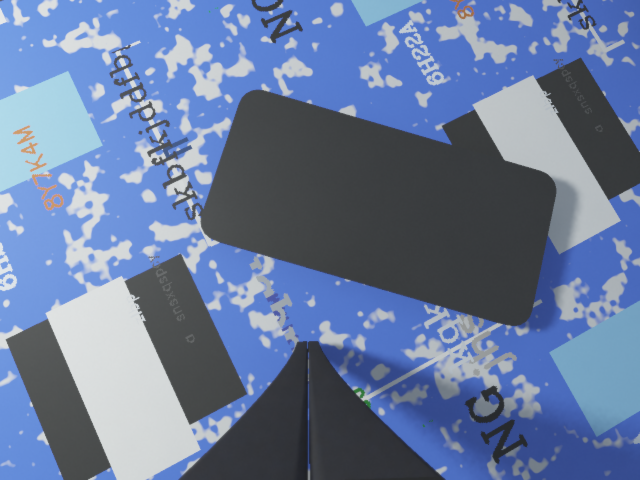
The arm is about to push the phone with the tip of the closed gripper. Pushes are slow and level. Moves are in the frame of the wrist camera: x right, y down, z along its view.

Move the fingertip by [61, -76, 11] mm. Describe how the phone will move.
It slides, and turns counterclockwise by about 35° (seen from above).

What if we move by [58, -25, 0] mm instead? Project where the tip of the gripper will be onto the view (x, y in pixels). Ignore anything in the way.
[440, 287]

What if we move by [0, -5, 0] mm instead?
[308, 333]

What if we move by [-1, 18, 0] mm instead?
[305, 385]
